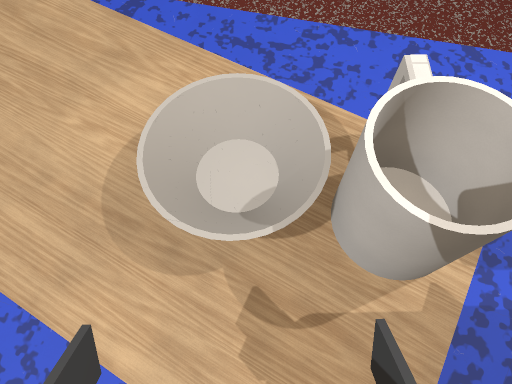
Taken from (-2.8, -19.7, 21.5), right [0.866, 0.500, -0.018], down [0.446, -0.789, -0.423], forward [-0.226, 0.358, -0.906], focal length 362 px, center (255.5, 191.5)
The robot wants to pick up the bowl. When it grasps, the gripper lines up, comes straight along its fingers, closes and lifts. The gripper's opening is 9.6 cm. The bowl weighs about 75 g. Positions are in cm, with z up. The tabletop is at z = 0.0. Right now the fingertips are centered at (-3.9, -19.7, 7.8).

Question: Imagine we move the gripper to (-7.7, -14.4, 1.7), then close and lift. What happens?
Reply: It slips out as the fingers close.

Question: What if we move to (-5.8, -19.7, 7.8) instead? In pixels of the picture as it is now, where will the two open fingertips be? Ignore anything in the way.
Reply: (56, 319) and (322, 313)

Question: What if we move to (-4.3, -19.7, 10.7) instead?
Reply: (44, 337) and (389, 331)

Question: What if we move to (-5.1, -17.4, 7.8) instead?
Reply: (114, 273) and (367, 267)

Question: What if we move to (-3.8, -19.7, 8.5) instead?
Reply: (91, 348) and (380, 343)

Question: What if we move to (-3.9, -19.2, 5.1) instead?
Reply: (131, 338) and (359, 334)
